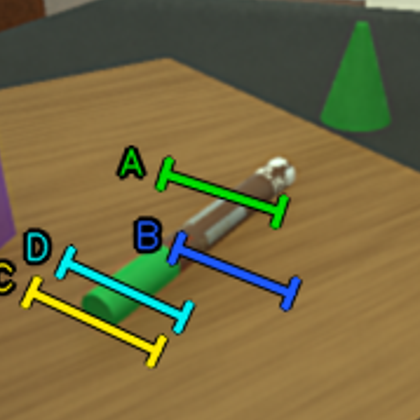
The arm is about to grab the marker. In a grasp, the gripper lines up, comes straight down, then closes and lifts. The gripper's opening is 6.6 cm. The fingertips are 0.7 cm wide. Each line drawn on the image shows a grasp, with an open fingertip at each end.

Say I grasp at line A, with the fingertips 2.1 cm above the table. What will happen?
The fingers miss it, and close on air.
